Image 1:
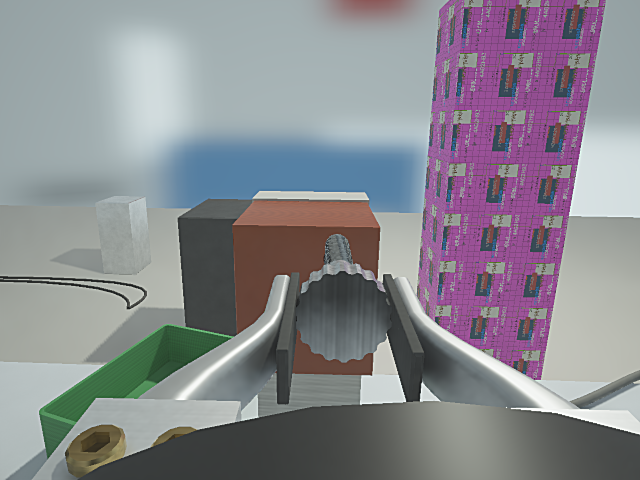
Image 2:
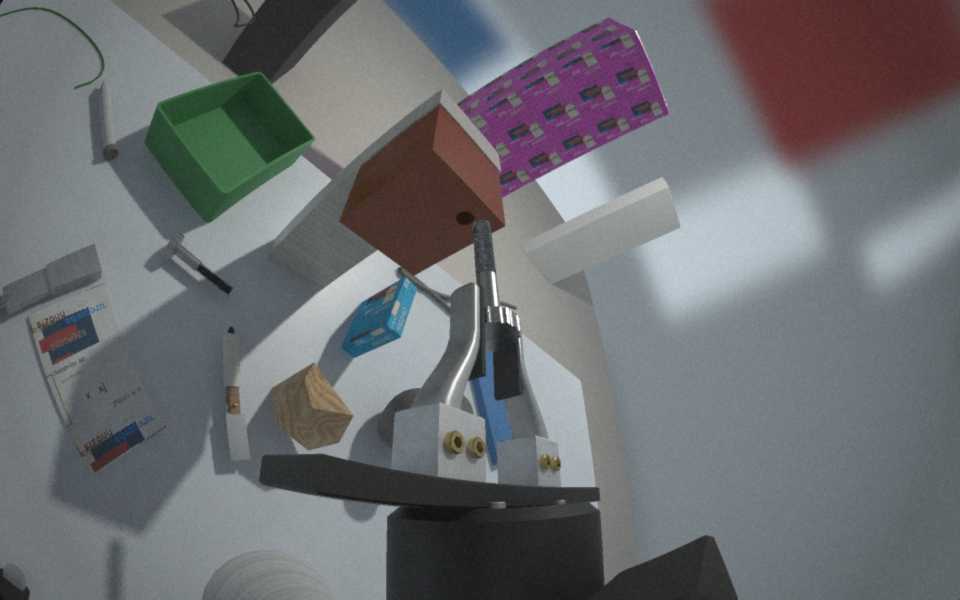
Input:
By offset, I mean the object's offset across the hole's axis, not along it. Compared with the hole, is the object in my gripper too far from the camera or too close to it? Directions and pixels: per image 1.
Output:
It's too close to the camera.
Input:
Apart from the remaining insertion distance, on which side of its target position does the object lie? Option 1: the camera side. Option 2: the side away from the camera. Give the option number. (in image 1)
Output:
1
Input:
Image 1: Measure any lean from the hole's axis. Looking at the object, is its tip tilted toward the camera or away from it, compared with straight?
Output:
away
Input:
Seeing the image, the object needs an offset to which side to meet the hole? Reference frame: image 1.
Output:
The left
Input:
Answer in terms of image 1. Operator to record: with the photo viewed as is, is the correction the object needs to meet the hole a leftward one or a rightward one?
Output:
Leftward
